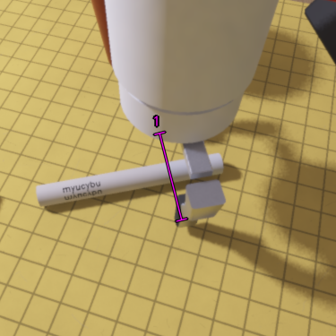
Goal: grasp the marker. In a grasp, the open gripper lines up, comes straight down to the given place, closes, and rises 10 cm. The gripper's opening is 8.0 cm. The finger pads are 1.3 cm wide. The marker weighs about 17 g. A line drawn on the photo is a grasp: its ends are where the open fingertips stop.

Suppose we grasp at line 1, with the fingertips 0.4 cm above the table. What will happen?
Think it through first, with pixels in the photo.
Open fingertips: (159, 133) and (181, 219)
Way in: clear.
The fingers overlap it by 1.2 cm from their tips.
Width at the pads: 1.6 cm
Once gripped, the pads press on it head-on.
Weight: about 17 g
Center of mass: (131, 179), 3.0 cm horizontally from the middle of where it's gripped
The pads can hold that.
Answer: It's held firmly, and lifts cleanly.
